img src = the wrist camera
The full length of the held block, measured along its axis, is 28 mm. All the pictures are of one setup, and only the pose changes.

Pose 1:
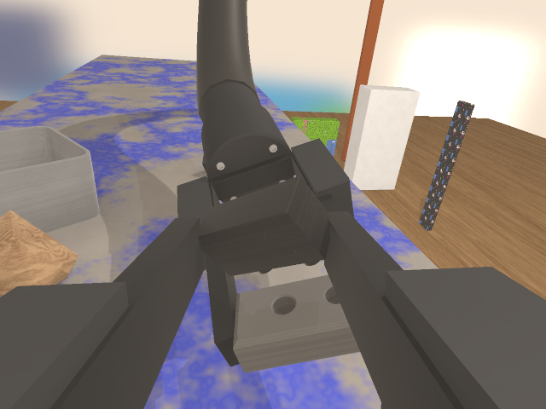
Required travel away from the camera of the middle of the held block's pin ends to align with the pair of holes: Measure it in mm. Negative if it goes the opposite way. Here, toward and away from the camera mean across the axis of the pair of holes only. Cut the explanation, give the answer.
-1.8
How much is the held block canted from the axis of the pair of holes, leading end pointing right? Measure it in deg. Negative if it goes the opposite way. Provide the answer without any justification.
+21
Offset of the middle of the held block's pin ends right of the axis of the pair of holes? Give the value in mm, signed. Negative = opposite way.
-3.3
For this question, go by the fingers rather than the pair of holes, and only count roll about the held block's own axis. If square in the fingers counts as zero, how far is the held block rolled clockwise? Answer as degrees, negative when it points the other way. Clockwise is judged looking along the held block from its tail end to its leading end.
+22
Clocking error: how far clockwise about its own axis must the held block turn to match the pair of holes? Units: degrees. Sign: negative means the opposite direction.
-23
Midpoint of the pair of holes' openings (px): [310, 299]
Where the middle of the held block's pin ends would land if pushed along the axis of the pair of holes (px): [300, 297]

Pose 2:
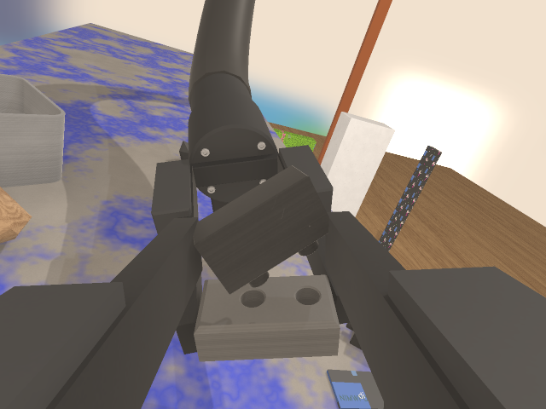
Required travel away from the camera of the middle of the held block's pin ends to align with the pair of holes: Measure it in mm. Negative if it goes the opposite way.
-0.9
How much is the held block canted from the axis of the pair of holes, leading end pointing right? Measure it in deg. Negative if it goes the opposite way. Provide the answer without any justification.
+25
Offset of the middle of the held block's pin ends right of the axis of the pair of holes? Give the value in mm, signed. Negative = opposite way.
+1.9
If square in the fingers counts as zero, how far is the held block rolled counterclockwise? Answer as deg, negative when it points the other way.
+16
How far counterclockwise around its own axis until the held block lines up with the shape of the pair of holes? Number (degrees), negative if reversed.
-16
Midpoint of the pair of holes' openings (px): [280, 296]
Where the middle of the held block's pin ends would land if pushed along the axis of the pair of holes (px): [285, 294]

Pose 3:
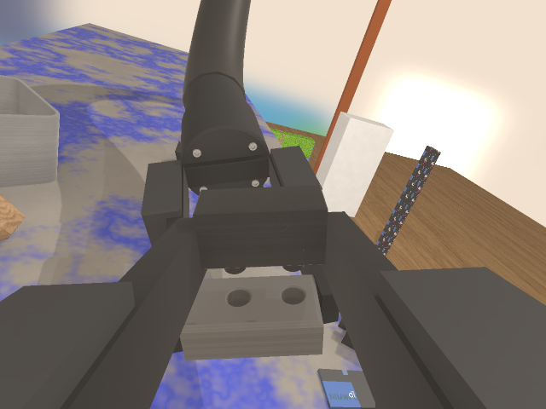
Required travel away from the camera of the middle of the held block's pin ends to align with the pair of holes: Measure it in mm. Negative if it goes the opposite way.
0.0
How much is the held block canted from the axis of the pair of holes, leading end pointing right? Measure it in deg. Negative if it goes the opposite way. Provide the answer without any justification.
0
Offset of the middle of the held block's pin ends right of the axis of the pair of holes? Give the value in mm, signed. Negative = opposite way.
0.0
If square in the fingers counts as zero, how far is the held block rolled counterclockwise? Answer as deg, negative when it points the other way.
0
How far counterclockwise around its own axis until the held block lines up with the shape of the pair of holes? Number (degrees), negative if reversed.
0
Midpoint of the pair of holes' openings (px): [265, 295]
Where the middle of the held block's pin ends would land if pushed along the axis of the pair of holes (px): [265, 295]

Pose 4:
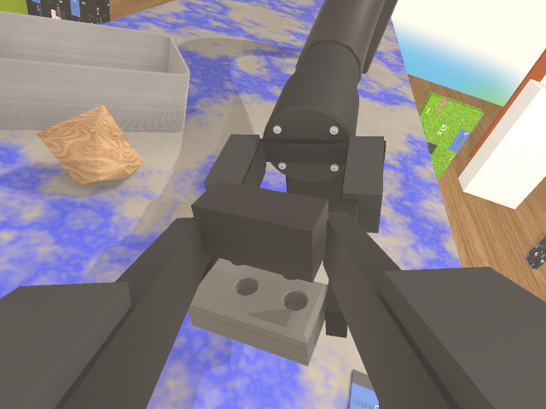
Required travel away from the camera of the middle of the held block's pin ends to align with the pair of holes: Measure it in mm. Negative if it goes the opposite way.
0.0
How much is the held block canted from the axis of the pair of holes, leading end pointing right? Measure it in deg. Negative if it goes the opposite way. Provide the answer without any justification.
0
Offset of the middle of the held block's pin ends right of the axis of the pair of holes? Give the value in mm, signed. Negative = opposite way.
-0.4
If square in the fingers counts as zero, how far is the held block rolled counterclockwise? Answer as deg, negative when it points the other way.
-25
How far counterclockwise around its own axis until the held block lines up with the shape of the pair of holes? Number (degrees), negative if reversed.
0
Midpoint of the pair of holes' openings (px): [270, 292]
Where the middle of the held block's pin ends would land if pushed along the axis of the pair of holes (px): [268, 292]

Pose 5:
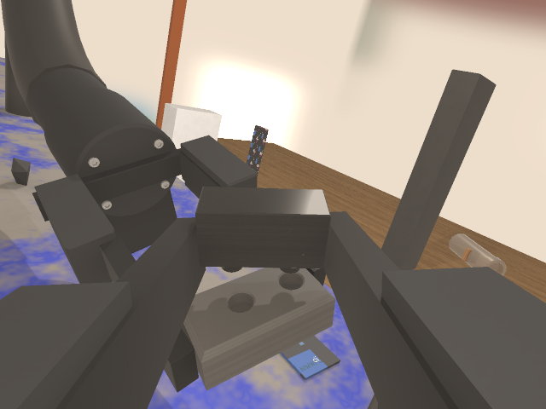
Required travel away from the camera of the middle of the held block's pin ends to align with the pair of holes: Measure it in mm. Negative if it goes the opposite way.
-4.8
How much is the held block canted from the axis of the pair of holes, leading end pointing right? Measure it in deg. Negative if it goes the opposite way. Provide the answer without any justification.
-3
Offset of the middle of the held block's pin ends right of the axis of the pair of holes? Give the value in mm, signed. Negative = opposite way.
-1.8
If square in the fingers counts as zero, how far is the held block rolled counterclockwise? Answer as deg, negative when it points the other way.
0
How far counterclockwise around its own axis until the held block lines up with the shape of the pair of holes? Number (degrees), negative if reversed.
+28
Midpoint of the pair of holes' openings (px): [266, 290]
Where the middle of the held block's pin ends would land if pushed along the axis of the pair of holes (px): [261, 280]

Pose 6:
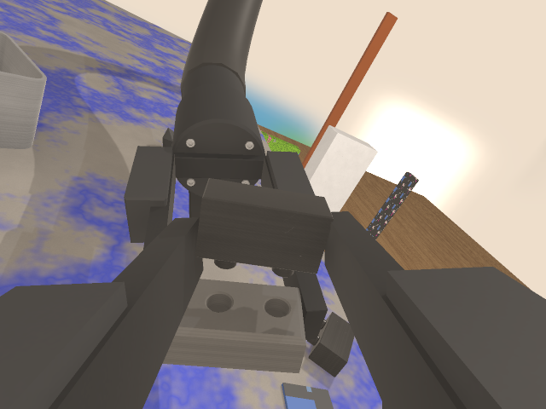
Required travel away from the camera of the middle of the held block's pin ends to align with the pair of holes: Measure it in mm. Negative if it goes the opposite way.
-6.3
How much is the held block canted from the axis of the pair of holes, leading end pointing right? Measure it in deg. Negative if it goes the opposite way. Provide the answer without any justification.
-3
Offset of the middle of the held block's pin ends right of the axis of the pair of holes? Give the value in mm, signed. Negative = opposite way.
+0.2
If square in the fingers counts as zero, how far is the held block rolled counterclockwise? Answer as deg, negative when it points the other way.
+1
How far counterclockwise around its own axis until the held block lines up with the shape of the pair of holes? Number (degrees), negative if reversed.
-1
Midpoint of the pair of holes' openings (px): [248, 304]
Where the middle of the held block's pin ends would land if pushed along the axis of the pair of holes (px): [250, 291]

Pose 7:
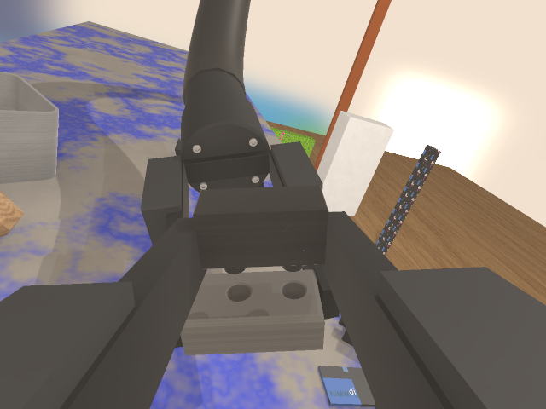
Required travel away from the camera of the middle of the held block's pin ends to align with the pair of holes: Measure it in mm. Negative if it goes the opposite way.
+0.1
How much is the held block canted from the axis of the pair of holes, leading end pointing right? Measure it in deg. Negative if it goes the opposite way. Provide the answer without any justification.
0
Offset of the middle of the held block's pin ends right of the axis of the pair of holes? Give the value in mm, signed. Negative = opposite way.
-0.4
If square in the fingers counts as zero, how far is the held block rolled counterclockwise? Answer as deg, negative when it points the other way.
0
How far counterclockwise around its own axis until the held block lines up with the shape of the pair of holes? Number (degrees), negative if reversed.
0
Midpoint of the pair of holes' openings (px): [266, 290]
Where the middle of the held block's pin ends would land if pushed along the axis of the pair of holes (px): [265, 290]

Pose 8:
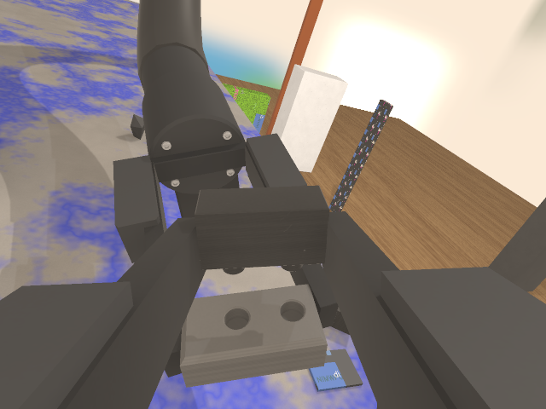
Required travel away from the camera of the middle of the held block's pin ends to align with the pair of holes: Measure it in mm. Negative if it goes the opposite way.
-8.1
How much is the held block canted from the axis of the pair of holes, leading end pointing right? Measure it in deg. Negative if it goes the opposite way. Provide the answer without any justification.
-1
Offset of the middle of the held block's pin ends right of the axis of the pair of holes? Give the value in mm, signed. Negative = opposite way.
-0.2
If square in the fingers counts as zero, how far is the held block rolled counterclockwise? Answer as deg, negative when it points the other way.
+3
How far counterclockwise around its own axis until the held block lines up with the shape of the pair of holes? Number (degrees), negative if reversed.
+4
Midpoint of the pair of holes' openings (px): [264, 314]
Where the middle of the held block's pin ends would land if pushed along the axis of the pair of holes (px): [263, 295]
